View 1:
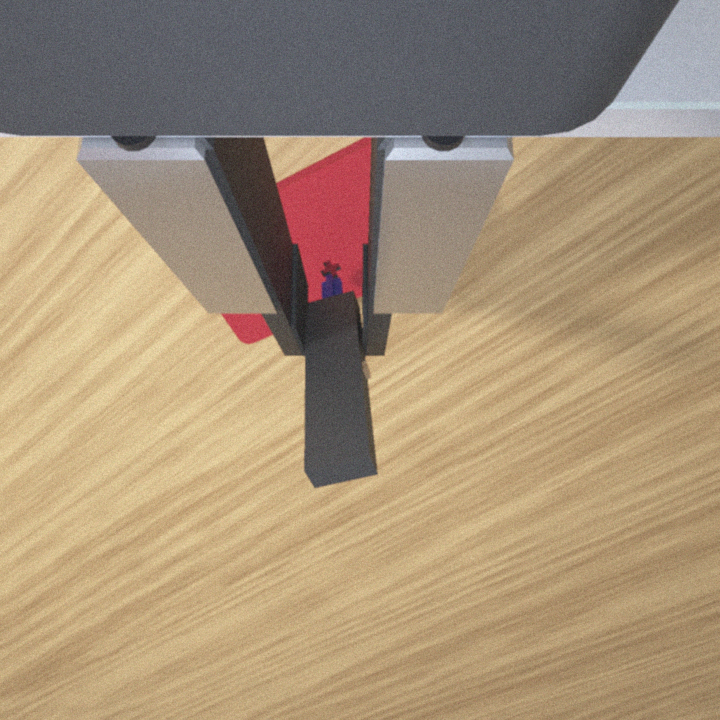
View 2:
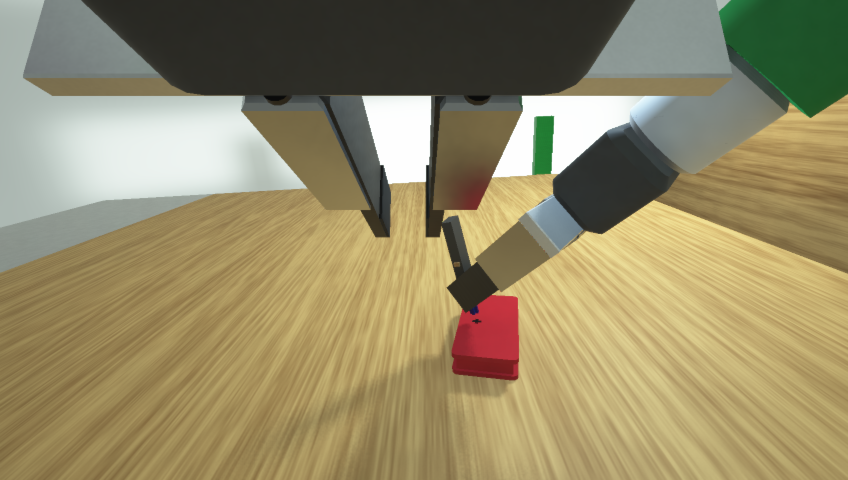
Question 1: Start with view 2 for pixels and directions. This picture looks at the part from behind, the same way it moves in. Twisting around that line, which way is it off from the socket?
Clockwise.

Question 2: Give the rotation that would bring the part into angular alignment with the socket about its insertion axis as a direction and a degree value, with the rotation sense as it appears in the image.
anticlockwise 10 deg

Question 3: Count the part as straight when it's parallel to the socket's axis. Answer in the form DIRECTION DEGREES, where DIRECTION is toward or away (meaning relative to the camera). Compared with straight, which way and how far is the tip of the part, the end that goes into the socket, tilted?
toward 2

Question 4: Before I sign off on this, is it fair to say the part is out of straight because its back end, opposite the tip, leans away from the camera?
Yes

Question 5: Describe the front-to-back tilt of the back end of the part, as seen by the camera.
Leaning away from the camera

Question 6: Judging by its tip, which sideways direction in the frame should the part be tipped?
Left

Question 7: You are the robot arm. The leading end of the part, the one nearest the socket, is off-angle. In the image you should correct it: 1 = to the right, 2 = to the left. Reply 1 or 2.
2

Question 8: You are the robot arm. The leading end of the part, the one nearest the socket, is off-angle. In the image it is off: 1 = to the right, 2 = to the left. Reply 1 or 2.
1

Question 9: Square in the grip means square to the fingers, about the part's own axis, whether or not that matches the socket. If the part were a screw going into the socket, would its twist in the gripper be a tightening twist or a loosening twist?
It would be a loosening twist of 16 degrees.

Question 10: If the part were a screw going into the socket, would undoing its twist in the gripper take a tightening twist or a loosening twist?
It would take a tightening twist of 16 degrees.

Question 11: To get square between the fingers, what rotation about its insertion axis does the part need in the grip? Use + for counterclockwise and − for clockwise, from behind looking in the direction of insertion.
-16°

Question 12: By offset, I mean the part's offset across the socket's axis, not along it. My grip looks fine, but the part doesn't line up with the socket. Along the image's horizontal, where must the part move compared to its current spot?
To the right of it.

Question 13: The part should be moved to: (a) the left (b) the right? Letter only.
b
